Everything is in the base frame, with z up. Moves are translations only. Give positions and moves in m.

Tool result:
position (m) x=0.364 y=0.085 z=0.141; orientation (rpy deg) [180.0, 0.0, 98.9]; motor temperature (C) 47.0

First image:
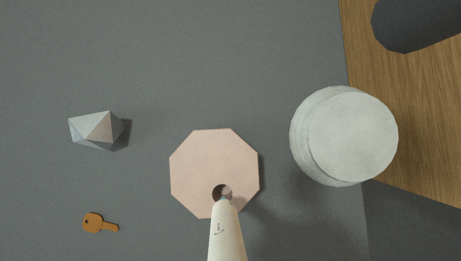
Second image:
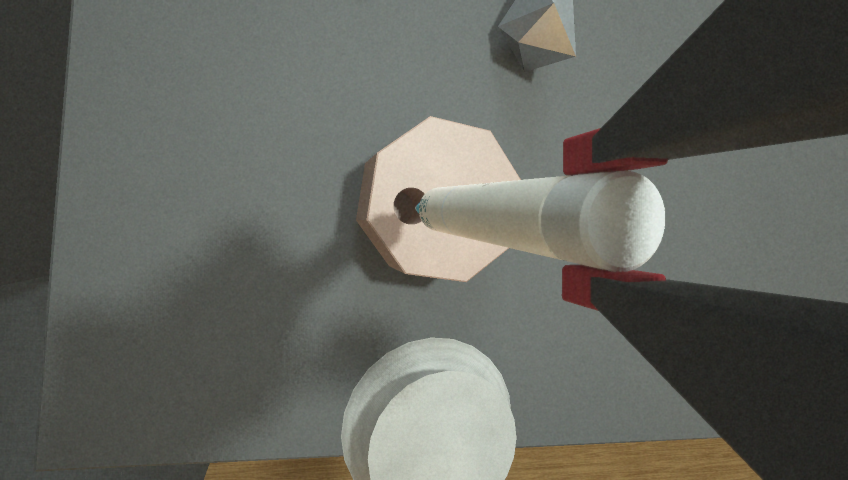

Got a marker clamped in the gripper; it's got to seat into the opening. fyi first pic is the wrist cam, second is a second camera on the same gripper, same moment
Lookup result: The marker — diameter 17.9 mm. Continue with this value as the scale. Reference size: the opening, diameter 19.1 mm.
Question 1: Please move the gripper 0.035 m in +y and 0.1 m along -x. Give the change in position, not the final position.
x=-0.100 y=0.035 z=0.000
